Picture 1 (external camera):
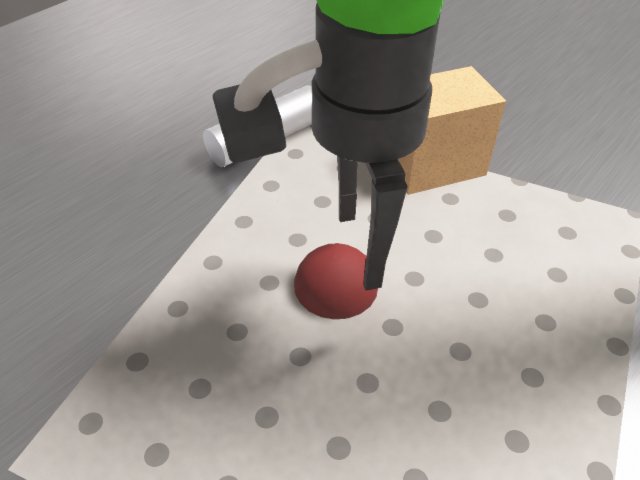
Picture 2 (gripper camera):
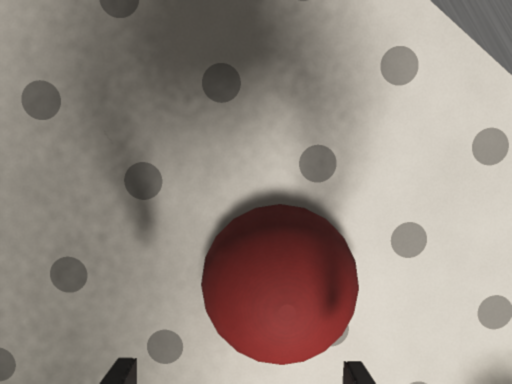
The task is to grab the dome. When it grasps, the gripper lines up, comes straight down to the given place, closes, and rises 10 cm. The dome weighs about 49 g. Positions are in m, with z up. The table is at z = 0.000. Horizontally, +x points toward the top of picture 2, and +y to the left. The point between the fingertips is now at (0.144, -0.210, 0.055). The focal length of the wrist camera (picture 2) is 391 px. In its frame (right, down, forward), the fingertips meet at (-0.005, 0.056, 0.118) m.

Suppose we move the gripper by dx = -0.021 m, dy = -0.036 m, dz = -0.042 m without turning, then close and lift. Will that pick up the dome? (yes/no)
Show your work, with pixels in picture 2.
Open fingertips: (254, 363) and (402, 365)
Their height above the table: 0.013 m
Way in: a finger hits the dome at (254, 358).
Answer: no
